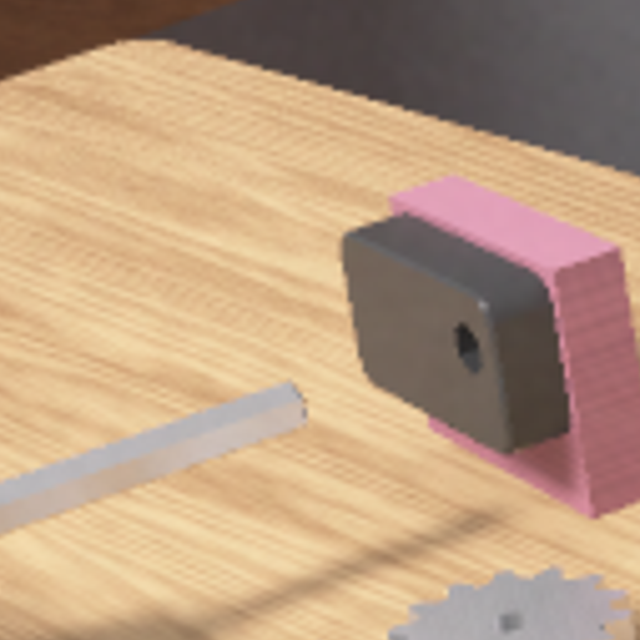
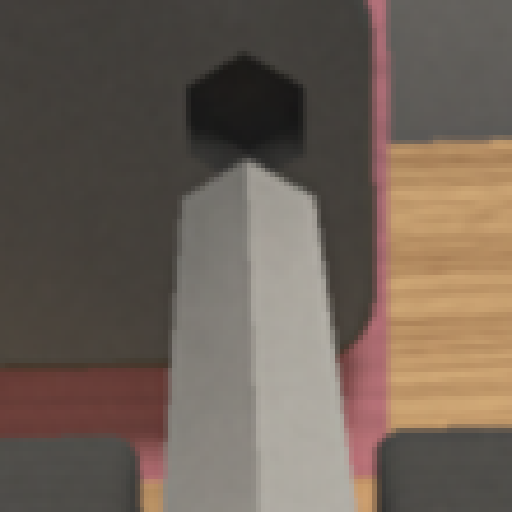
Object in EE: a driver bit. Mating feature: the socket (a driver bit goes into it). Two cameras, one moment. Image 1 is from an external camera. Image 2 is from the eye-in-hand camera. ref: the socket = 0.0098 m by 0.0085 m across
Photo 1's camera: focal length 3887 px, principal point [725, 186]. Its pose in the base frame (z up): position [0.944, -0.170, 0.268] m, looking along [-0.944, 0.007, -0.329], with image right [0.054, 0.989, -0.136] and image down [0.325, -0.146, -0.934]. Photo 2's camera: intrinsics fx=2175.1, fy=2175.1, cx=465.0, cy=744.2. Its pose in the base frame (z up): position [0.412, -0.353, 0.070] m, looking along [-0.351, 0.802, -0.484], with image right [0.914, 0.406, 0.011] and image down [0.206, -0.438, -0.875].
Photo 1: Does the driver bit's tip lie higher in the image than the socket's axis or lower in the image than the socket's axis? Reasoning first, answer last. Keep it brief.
Tip at [297, 404], socket at [468, 348]
Gap along the axis ≈ 32.4 mm
Pushed straight in, it lands at [467, 344]
Its miss has a component of 4.8 px toward the top of the picture
Scale that way ≈ 5.94 px/mm
Offset = 4.8 / 5.94 = 0.8 mm
So: higher
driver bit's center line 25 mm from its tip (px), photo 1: [160, 452]
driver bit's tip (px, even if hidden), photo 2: [249, 233]
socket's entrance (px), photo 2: [245, 120]
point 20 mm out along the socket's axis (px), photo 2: [248, 192]
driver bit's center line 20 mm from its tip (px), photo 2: [253, 341]
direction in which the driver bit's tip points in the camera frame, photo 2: [-0.10, -0.48, 0.87]
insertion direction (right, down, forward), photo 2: [-0.10, -0.48, 0.87]
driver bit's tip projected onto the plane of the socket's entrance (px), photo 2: [244, 108]
